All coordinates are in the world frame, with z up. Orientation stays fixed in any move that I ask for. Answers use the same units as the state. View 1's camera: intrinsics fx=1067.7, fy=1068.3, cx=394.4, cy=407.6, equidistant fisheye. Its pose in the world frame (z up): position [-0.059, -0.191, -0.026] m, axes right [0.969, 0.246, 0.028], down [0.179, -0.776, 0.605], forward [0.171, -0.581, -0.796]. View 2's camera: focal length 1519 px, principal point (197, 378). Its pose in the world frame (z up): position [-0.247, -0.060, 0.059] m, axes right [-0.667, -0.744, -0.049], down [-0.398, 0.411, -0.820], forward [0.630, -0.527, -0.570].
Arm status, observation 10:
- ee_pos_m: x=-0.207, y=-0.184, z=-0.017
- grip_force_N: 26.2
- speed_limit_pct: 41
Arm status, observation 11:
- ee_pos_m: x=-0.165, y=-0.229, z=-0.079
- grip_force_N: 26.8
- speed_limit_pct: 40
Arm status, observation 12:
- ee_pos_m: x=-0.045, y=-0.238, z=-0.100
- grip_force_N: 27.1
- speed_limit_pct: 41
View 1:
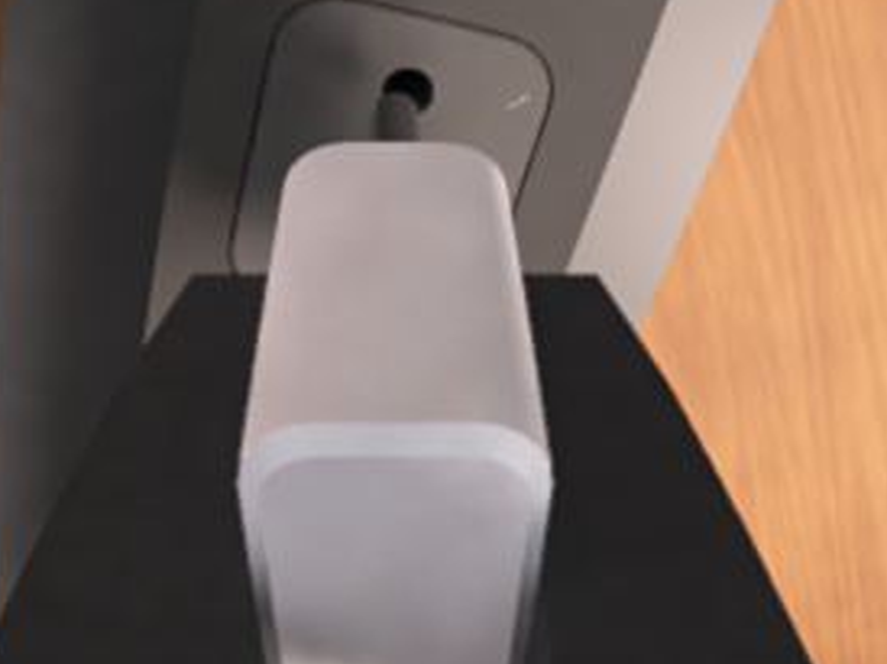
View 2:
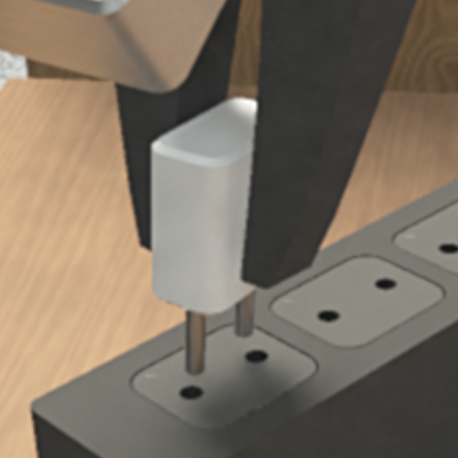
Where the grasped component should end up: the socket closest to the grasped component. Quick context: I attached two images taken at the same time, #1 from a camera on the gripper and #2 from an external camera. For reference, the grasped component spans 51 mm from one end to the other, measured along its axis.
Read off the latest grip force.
27.1 N

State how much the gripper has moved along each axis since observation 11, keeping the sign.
x=0.120, y=-0.009, z=-0.021

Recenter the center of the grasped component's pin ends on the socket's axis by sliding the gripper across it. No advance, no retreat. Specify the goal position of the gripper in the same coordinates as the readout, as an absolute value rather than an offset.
x=-0.046, y=-0.238, z=-0.100
